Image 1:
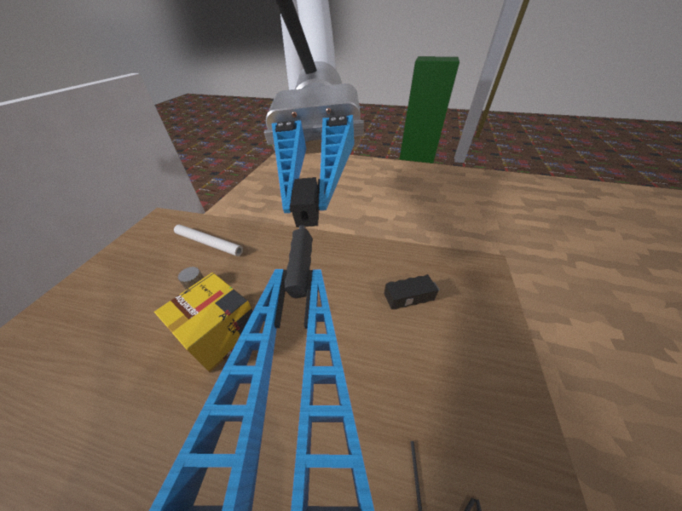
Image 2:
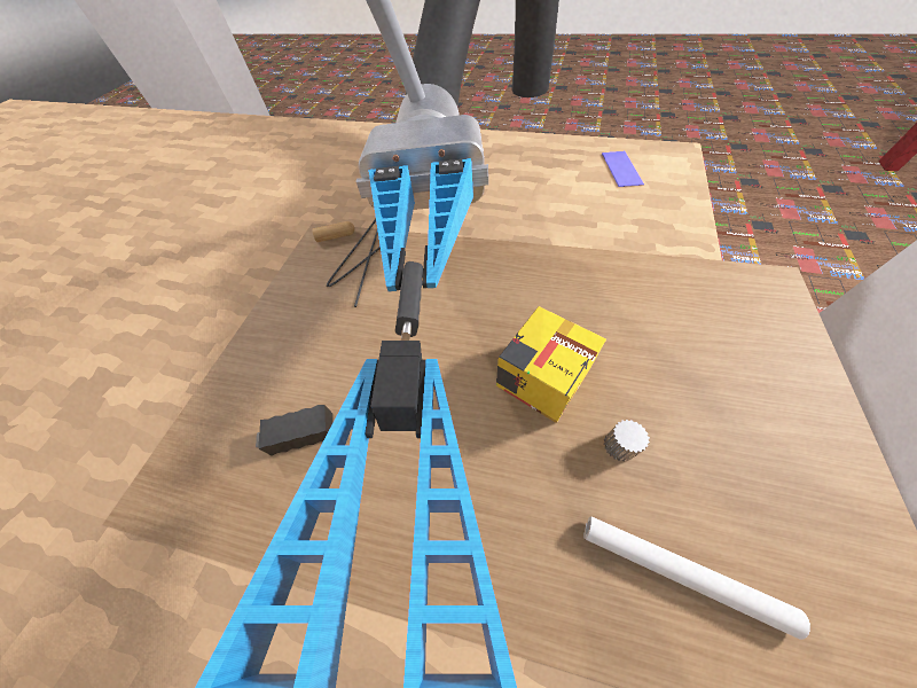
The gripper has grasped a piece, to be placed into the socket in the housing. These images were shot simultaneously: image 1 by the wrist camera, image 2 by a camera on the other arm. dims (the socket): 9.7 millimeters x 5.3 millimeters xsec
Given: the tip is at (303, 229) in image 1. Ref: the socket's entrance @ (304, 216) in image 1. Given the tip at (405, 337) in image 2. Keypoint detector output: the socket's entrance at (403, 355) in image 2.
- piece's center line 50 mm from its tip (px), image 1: (296, 291)
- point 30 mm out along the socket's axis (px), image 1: (300, 247)
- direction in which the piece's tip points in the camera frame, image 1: [0.00, -0.77, 0.64]
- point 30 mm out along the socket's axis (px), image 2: (408, 308)
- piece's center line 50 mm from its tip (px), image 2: (412, 271)
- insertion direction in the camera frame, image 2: [0.00, 0.78, -0.63]
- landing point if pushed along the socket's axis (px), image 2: (403, 357)
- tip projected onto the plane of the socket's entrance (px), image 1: (305, 217)

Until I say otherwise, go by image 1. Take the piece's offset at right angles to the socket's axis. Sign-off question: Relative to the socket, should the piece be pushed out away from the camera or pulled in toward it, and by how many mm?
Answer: In toward the camera, 1.5 mm

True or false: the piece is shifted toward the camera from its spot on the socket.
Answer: False

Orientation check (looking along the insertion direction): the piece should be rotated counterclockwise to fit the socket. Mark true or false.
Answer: False

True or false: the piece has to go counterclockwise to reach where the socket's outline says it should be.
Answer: False.

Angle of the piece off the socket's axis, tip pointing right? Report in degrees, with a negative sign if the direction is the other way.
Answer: 0

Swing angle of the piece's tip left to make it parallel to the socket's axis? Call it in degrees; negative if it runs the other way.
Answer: 0

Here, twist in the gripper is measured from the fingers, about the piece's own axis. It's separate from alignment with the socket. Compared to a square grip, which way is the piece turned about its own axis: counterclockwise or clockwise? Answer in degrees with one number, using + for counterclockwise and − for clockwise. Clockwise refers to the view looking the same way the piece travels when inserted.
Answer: +19

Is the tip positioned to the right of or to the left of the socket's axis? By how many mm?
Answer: right, 0.6 mm
